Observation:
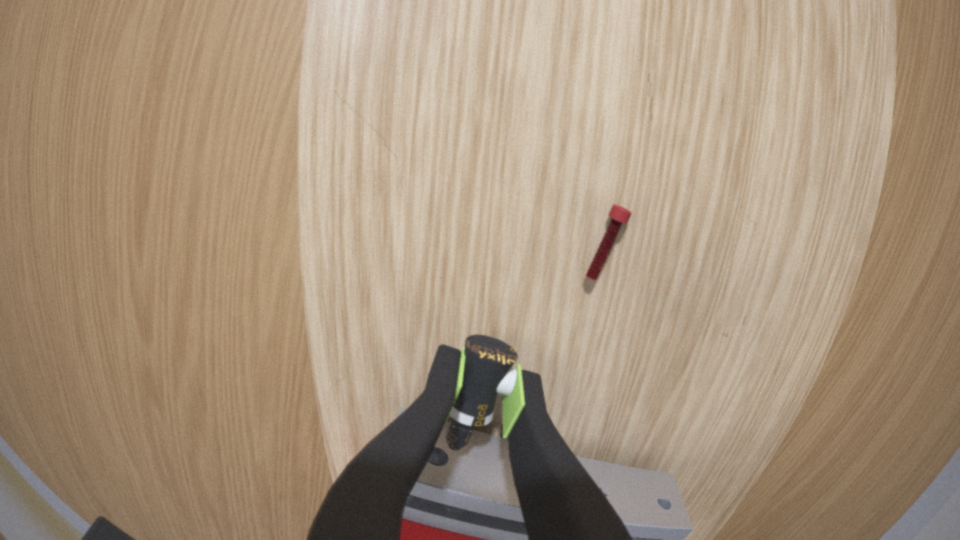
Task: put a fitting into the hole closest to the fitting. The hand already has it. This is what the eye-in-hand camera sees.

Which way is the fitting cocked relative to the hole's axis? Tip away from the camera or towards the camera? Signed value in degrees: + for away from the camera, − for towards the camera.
-4.9
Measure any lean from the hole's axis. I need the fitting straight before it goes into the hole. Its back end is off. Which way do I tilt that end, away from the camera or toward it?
Toward the camera.
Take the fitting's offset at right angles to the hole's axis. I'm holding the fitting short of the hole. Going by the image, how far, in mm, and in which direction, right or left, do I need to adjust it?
3.7 mm, left
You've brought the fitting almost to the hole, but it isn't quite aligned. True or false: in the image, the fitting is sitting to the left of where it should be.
False
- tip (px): (454, 446)
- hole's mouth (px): (436, 456)
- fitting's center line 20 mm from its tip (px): (472, 397)
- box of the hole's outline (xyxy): [424, 447, 448, 466]
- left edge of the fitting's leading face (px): (448, 443)
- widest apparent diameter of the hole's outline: 25 px
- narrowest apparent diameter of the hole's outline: 18 px
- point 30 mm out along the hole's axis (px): (465, 391)
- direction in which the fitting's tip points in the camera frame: [-0.30, 0.91, 0.27]
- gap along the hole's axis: 8.1 mm
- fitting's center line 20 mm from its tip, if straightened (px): (474, 402)
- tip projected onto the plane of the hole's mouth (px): (446, 461)
